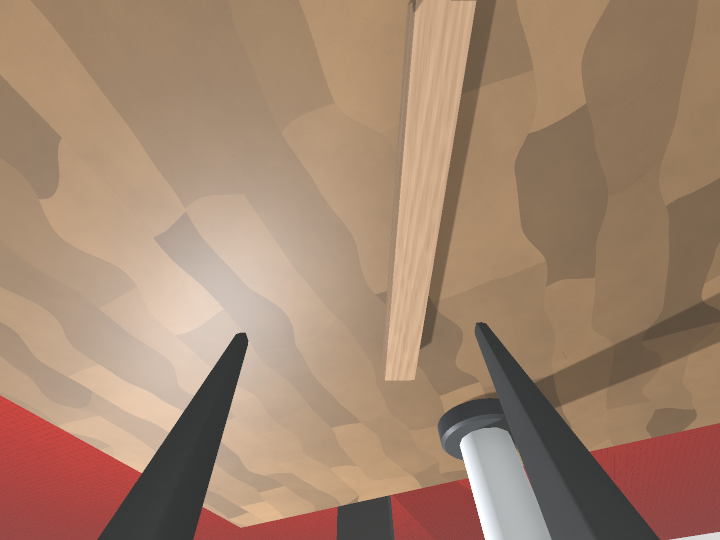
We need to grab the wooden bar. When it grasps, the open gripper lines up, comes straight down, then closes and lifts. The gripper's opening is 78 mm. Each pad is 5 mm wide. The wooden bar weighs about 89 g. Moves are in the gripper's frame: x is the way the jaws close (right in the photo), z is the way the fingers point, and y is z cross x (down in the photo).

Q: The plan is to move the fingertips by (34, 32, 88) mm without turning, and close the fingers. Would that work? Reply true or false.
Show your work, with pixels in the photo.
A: Open fingertips: (351, 265) and (477, 260)
Their height above the table: 27 mm
Way in: clear.
Between the pads: nothing. They close 2 mm short of it.
Answer: false

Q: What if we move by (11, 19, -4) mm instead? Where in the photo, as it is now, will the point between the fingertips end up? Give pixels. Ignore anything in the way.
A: (394, 375)

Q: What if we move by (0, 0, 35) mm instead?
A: (358, 272)
